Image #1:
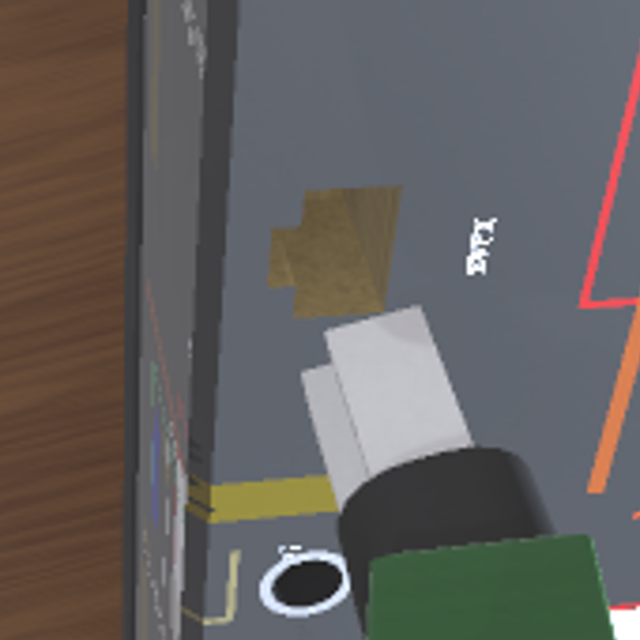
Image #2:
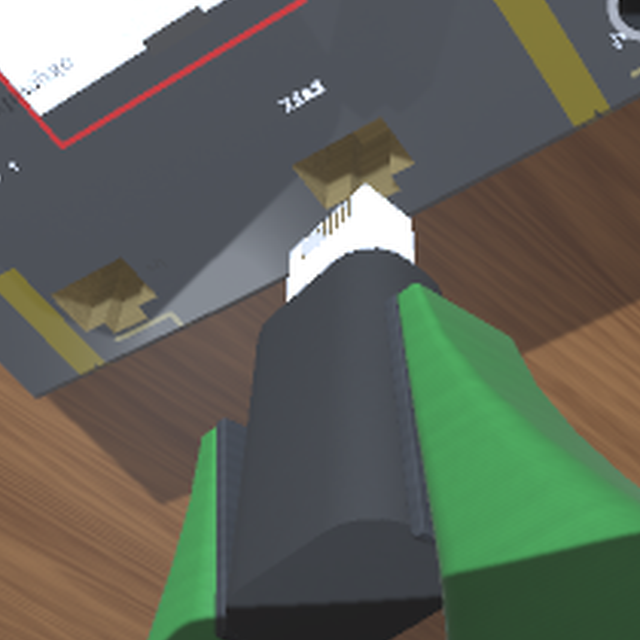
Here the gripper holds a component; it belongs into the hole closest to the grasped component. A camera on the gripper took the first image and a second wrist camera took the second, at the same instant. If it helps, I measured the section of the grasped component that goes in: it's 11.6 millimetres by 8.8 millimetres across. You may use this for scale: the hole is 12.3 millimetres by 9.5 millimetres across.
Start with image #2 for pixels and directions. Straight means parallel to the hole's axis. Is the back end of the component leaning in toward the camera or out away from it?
toward
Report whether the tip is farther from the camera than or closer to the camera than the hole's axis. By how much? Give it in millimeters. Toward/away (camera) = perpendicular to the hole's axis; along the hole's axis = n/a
0.3 mm farther
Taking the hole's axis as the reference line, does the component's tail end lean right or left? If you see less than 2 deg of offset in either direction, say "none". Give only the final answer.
none
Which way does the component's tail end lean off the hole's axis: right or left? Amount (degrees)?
1.4 deg right
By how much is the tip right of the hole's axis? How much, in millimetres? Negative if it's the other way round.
0.1
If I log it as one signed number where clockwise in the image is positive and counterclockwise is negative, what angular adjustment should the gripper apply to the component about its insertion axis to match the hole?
14.3°
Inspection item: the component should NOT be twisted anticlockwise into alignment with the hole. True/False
True
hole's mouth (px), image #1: (345, 253)
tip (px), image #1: (382, 372)
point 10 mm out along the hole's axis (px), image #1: (375, 341)
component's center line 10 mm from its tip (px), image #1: (419, 481)
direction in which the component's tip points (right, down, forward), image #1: [-0.21, -0.68, 0.70]
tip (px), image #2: (350, 234)
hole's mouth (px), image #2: (352, 164)
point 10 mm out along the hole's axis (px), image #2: (350, 214)
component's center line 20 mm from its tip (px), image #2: (349, 355)
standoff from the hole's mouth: 13.3 mm
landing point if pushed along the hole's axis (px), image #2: (353, 166)
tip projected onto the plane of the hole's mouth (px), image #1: (342, 253)
